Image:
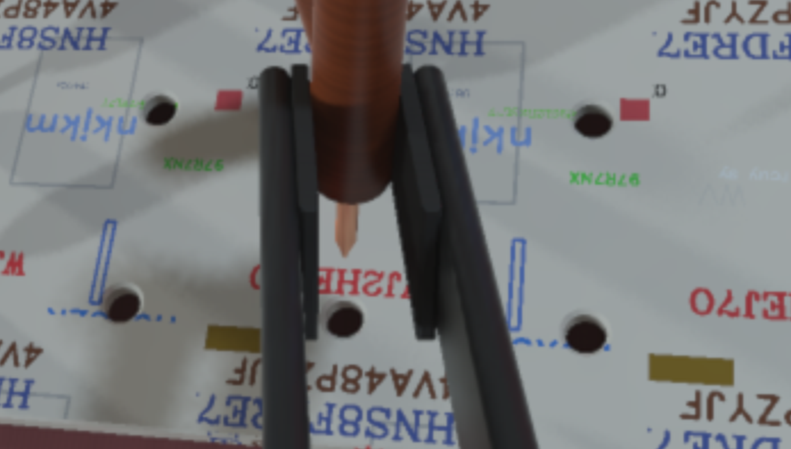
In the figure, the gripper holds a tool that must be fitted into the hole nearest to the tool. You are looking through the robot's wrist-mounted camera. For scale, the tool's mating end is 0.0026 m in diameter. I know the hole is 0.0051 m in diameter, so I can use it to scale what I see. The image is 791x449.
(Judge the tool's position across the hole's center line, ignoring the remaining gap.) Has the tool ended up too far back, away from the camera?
Yes
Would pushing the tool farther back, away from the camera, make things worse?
Yes
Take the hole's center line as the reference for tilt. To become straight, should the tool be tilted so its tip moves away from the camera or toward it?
It should be tilted so its tip moves away from the camera.
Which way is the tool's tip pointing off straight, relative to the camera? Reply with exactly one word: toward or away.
toward
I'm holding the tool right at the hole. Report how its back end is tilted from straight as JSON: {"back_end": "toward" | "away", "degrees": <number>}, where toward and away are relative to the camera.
{"back_end": "away", "degrees": 6}
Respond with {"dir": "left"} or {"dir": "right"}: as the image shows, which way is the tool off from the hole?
{"dir": "right"}
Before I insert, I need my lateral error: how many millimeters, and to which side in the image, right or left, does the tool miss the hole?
3 mm, right
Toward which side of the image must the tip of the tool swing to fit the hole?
Right
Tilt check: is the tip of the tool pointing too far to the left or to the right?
left
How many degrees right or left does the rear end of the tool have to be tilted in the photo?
13° left.
